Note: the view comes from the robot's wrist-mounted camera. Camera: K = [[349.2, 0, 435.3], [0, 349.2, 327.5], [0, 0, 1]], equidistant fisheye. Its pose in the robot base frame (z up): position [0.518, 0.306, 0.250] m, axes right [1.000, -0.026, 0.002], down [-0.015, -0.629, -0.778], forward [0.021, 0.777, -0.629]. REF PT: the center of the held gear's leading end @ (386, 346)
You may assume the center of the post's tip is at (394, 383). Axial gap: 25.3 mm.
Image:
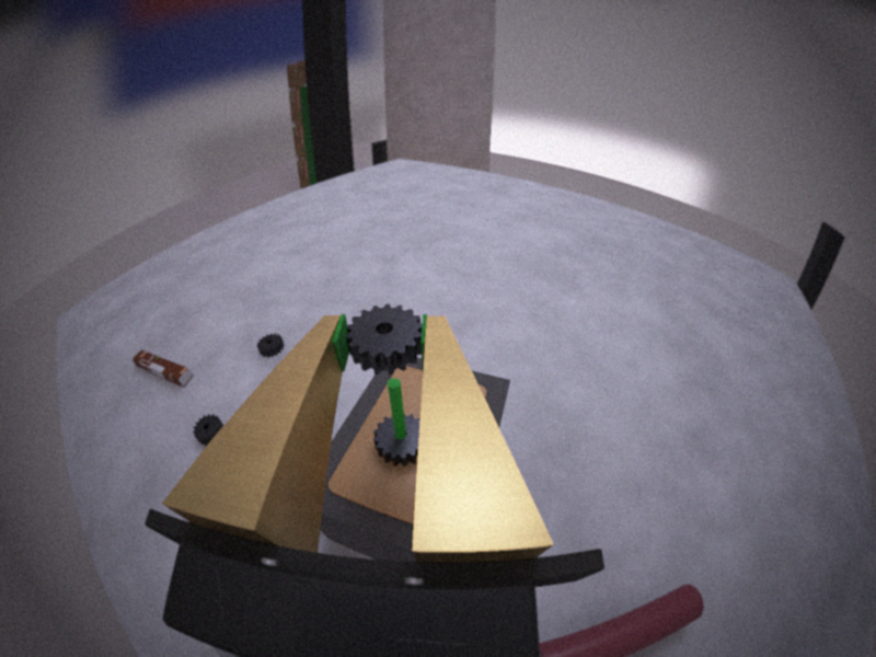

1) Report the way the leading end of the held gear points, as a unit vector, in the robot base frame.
[0.00, 0.05, -1.00]

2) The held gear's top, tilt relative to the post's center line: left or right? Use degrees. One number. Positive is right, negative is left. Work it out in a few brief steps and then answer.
Leading end at (386, 346)
10 mm back along its center line: (384, 328)
If it were straight, that would be at (384, 327)
The difference has a component of 0.3 px left
At about 2.52 px/mm, that's 0.3 / 2.52 = 0.1 mm
Its top leans asin(0.1 / 10) = 1° that way, so its leading end points right
Answer: -1

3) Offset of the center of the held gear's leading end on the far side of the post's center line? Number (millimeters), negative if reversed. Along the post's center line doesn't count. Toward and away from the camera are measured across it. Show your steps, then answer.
Leading end at (386, 346), post at (394, 383)
Gap along the axis ≈ 25.3 mm
Pushed straight on, it lands at (391, 386)
Its miss has a component of 3.6 px towards the camera
Scale that way ≈ 1.59 px/mm
Offset = 3.6 / 1.59 = 2.3 mm
Answer: -2.3

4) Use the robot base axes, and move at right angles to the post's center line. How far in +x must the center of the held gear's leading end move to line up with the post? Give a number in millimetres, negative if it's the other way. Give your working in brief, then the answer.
Move right ≈ 1.2 mm, along [0.99, 0.15, 0.00]
Move away from the camera ≈ 2.3 mm, along [-0.15, 0.99, 0.00]
x: 1.2 × 0.99 + 2.3 × -0.15 = 0.8 mm
Answer: 0.8

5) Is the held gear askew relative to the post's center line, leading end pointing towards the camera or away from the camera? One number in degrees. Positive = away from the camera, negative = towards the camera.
3

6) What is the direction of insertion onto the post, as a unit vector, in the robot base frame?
[0.00, 0.00, -1.00]
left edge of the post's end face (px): (387, 383)
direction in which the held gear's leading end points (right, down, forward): [0.00, 0.74, 0.67]
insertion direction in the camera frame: [0.00, 0.78, 0.63]
